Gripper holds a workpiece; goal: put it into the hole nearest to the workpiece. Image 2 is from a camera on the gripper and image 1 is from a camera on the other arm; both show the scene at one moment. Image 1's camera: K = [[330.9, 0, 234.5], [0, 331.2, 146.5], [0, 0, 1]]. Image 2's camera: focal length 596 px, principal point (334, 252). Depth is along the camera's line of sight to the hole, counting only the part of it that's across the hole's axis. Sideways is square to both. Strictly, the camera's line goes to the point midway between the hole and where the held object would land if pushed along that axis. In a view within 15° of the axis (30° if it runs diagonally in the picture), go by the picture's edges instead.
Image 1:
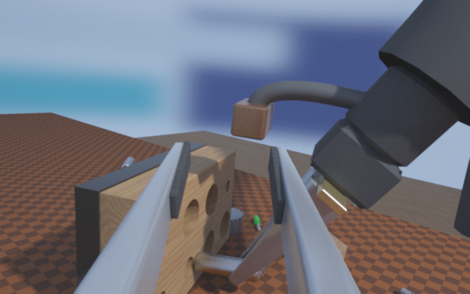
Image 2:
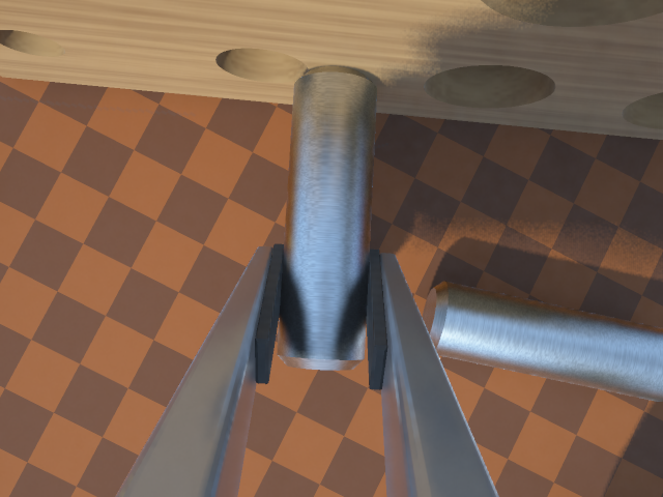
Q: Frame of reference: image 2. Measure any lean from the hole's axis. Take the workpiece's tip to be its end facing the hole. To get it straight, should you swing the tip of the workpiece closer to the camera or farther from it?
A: closer
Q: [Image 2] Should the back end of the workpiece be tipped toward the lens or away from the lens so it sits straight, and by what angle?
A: Away from the lens, 4°
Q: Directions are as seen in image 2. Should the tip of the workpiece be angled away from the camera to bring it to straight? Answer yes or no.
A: no
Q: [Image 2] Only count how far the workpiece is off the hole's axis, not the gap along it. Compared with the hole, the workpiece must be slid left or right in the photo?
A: Left
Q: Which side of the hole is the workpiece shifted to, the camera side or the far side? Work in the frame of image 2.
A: The far side, 1 mm.
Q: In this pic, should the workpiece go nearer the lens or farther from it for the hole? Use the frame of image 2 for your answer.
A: Nearer
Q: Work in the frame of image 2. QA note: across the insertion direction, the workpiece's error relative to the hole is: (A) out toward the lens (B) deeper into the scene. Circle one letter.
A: B
